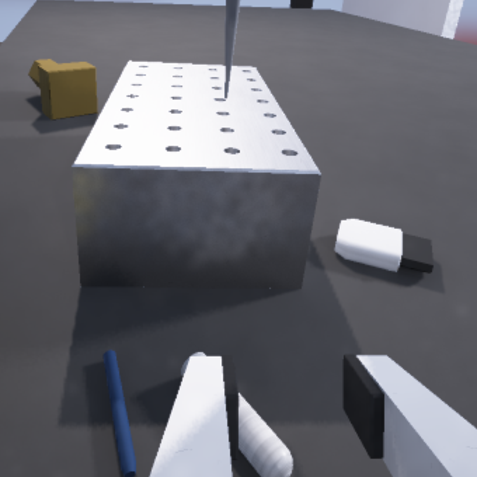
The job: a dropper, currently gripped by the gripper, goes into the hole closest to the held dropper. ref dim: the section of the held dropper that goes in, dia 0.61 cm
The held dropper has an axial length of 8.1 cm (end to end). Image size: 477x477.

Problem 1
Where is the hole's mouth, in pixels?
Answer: (231, 150)
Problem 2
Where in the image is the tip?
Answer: (226, 98)
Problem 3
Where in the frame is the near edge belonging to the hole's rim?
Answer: (231, 154)
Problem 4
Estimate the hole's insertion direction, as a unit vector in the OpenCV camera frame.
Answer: [-0.06, 0.91, 0.41]
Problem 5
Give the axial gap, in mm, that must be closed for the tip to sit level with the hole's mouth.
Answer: 23.2 mm
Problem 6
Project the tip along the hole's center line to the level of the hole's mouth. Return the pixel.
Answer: (222, 149)
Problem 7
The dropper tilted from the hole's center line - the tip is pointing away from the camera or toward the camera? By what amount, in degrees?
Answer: away, 2°
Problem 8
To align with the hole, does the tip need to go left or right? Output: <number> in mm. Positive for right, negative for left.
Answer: +4.2
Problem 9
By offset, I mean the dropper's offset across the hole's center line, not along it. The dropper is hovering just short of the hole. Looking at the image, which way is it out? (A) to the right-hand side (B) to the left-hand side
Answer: B
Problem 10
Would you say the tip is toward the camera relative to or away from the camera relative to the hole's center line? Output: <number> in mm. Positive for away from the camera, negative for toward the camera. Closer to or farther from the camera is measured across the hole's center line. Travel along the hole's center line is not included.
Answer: +0.9
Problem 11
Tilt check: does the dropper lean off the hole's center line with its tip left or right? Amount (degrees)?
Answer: 0°
